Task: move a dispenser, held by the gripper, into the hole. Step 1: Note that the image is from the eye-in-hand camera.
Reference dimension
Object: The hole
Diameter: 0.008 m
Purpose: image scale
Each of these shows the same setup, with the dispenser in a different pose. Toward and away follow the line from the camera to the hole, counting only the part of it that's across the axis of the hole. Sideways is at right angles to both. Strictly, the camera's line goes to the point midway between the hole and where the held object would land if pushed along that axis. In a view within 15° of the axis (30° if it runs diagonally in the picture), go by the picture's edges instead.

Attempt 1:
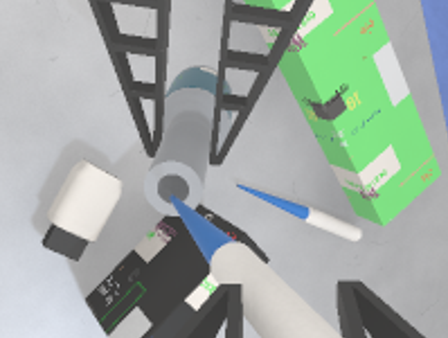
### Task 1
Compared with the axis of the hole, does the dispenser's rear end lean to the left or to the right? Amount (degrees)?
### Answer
Right, 17°

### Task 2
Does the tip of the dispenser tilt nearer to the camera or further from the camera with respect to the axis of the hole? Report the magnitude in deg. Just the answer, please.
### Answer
Further, 13°

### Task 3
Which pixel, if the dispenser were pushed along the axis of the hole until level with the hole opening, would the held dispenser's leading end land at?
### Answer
(173,195)

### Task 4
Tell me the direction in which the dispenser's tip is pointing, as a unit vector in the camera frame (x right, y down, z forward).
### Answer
[-0.37, -0.38, 0.85]

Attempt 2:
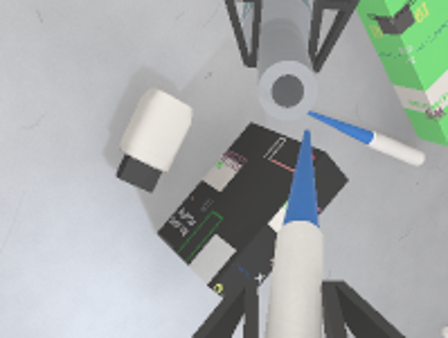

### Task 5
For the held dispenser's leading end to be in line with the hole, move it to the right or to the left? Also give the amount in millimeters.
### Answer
Left, 2.9 mm

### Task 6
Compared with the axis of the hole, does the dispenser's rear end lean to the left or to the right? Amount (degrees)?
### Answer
Left, 6°

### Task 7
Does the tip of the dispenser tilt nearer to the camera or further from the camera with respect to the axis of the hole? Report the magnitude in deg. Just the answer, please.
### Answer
Nearer, 2°

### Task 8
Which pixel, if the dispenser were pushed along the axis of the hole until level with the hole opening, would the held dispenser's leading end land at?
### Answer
(305,122)

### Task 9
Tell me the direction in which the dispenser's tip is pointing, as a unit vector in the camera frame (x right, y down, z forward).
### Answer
[0.09, -0.62, 0.78]

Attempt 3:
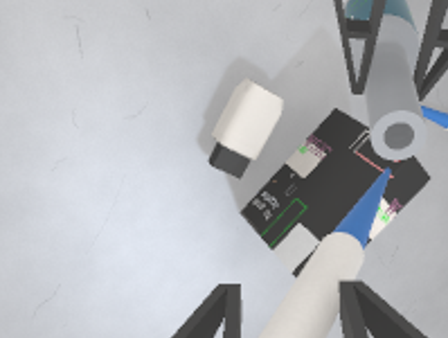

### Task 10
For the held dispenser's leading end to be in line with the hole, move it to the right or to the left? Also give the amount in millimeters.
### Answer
Right, 4.1 mm

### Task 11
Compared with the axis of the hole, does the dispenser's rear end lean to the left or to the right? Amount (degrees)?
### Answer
Left, 13°

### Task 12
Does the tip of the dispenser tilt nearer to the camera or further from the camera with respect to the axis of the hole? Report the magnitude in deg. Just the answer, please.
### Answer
Further, 16°

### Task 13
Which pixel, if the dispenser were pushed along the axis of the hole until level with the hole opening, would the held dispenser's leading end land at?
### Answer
(382,137)

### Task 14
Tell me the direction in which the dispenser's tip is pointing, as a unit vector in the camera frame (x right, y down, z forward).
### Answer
[0.35, -0.48, 0.80]

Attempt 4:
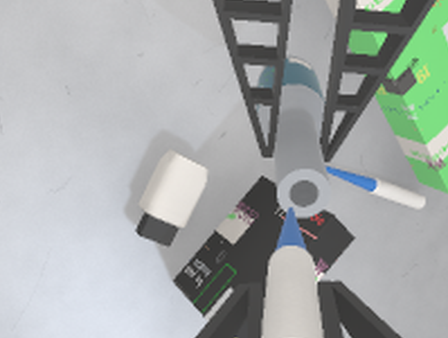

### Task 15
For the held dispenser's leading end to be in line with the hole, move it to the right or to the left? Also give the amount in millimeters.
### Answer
Right, 4.0 mm

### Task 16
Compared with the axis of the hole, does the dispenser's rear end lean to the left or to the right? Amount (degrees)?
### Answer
Left, 1°

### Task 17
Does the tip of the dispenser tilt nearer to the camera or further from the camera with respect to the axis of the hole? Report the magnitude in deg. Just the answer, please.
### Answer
Further, 16°

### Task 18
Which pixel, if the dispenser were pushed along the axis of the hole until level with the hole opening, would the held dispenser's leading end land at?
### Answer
(288,194)

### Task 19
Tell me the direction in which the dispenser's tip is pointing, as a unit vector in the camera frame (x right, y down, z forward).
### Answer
[0.04, -0.34, 0.94]

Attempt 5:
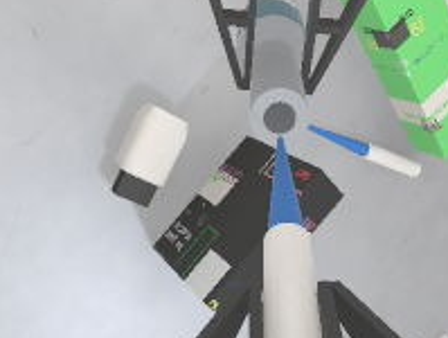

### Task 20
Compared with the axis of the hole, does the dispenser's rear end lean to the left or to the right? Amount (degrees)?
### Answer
Left, 1°

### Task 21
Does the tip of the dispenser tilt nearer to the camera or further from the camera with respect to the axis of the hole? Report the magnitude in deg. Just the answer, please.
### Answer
Nearer, 1°

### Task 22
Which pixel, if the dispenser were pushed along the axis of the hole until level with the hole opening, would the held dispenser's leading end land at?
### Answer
(279,135)

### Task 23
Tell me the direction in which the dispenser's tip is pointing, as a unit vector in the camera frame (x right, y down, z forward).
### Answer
[0.00, -0.60, 0.80]

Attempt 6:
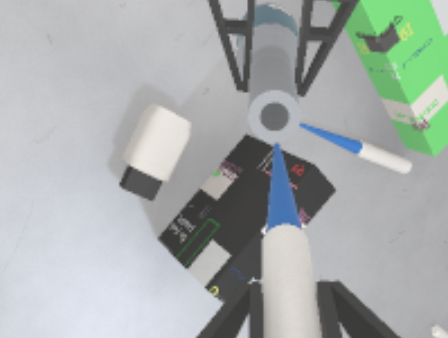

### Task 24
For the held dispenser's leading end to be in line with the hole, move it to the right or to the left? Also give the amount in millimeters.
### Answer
0.0 mm

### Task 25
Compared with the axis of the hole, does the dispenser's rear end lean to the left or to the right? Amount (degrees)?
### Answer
0°

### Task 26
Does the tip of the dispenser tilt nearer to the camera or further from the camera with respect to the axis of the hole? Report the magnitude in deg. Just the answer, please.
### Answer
0°

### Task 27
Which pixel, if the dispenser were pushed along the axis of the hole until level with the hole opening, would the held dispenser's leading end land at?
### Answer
(274,117)

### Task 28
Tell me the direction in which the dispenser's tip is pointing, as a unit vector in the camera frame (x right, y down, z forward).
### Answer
[-0.01, -0.58, 0.82]

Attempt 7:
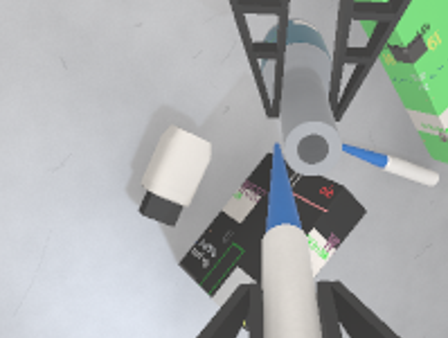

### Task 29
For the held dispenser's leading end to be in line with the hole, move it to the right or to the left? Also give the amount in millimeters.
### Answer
Right, 8.7 mm

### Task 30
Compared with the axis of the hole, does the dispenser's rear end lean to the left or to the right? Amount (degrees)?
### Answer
0°

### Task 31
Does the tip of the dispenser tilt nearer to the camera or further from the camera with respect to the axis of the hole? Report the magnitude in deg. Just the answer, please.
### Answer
0°

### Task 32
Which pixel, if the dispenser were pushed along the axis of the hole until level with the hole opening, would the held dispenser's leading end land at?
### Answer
(276,141)

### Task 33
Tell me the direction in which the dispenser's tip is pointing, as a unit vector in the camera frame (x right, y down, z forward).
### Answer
[-0.01, -0.58, 0.82]

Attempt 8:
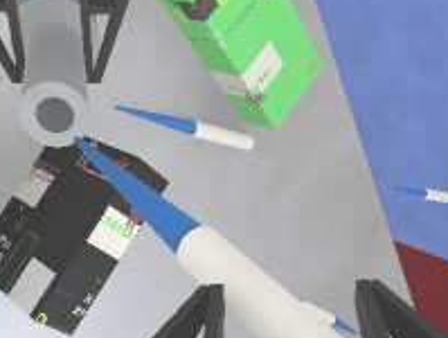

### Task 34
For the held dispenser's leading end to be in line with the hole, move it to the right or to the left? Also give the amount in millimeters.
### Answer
Left, 4.3 mm

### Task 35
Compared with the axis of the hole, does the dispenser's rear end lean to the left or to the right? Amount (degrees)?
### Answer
Right, 25°

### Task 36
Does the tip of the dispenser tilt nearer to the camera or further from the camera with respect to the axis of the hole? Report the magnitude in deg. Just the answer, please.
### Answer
0°

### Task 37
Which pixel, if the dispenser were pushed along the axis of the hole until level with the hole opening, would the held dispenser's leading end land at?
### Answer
(76,134)

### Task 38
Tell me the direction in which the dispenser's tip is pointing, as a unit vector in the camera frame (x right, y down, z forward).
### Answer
[-0.63, -0.54, 0.56]
